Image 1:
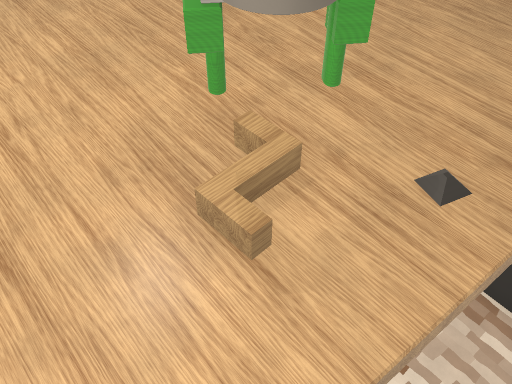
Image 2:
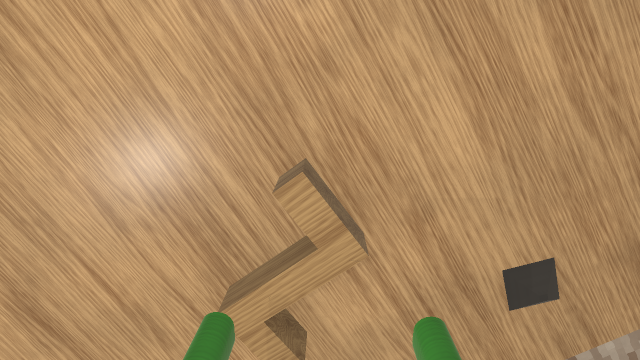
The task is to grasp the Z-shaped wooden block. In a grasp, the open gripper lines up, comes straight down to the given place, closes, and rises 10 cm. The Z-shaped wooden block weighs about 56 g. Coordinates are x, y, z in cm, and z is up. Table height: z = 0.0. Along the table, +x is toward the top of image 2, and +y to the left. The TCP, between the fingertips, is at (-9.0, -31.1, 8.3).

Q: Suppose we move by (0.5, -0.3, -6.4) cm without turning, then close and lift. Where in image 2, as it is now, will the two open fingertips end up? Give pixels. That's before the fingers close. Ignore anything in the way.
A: (269, 239) and (391, 241)

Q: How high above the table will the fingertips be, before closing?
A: 1.9 cm

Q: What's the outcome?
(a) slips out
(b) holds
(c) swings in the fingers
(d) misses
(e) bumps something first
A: b

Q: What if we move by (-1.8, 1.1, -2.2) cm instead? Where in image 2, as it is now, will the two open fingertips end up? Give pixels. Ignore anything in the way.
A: (225, 325) and (372, 329)

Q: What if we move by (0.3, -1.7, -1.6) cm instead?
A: (285, 296) and (445, 300)
